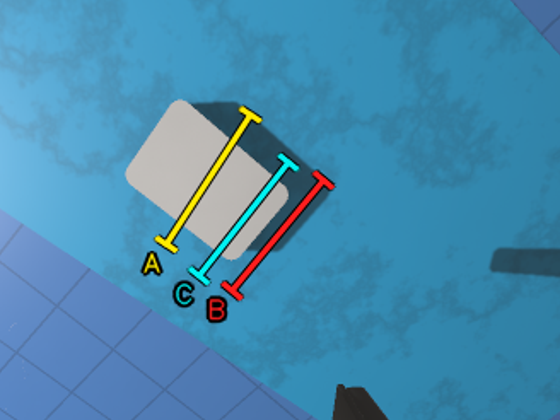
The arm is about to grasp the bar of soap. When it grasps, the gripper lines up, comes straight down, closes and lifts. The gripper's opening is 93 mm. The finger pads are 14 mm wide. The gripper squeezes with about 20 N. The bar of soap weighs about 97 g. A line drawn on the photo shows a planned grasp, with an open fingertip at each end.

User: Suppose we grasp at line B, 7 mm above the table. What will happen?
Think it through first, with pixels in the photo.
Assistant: Open fingertips: [231, 290] and [323, 180]
Way in: clear.
Between the pads: nothing. They close 8 mm to the side of it.
Answer: The fingers miss it, and close on air.
